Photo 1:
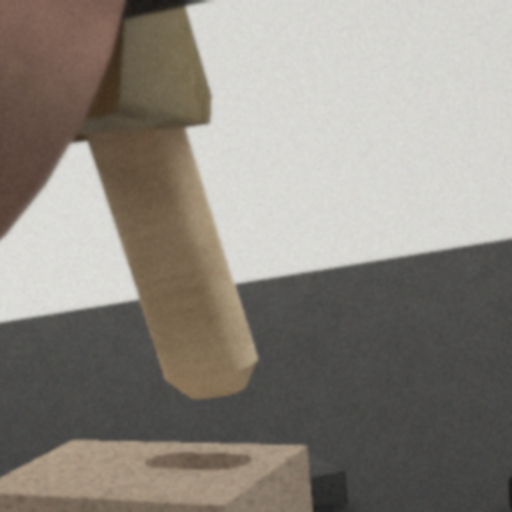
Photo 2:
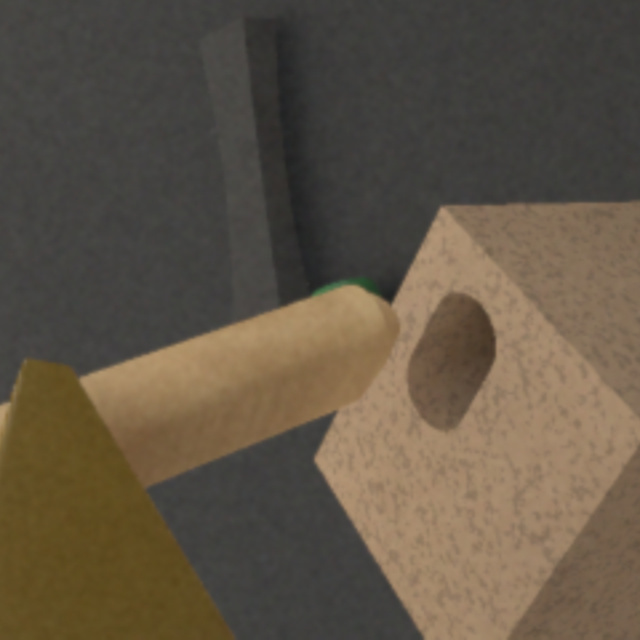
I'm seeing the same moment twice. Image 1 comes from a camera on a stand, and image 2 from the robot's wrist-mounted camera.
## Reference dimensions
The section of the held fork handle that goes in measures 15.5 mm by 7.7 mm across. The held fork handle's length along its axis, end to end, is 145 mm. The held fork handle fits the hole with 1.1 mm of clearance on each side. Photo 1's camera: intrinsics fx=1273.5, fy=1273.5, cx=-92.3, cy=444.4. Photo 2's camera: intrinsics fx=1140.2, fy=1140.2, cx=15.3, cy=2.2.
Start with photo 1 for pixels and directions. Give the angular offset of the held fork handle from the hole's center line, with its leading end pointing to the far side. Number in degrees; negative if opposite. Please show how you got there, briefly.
If it were straight, the held fork handle would be seen about 78° from end-on
It's seen about 73° from end-on
Its tail end leans 78 - 73 = 5° to the near side, so its leading end points to the far side
Answer: 5
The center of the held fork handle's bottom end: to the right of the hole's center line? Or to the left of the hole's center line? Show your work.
Leading end at (218, 391), hole at (197, 460)
Gap along the axis ≈ 11.2 mm
Pushed straight in, it lands at (224, 459)
Its miss has a component of 26.6 px right
Scale that way ≈ 6.38 px/mm
Offset = 26.6 / 6.38 = 4.2 mm
Answer: right
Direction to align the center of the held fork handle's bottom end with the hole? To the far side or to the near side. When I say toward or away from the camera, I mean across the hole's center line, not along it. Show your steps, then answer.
Photo 1: leading end at (218, 391), hole at (197, 460)
Photo 2: leading end at (378, 334), hole at (449, 361)
Let g be the gap along the axis, d the offset away from photo 1's camera, and s the offset to the right in photo 1
s ≈ 4.2 mm
In photo 1 it looks 10.7 mm out along the axis: 0.97 g + 0.26 d = 10.7
In photo 2 it looks -3.5 mm across the axis (down is positive): -0.41 d - 0.91 s = -3.5
Solving: g = 11.2 mm, d = -0.8 mm
Answer: far side
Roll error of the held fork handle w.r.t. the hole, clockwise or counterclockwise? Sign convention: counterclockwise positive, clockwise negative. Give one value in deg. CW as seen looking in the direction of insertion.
-4
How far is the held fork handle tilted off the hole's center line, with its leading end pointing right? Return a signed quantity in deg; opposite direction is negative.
12
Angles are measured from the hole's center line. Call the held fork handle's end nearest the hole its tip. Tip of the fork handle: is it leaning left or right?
Right.
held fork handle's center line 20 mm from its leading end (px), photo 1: (180, 273)
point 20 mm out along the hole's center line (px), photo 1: (185, 339)
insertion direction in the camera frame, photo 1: [0.14, 0.97, 0.22]
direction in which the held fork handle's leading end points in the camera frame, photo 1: [0.35, 0.90, 0.25]
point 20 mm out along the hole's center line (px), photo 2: (304, 374)
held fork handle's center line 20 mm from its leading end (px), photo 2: (232, 389)
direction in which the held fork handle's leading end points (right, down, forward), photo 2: [0.89, -0.16, 0.43]
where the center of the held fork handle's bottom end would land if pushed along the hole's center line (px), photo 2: (457, 328)
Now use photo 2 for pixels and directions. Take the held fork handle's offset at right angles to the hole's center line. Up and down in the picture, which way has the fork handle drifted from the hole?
Up
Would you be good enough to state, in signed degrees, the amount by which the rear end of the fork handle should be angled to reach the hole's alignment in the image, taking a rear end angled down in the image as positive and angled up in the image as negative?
-13°
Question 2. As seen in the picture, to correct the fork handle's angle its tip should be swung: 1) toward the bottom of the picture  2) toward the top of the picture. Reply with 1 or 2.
1
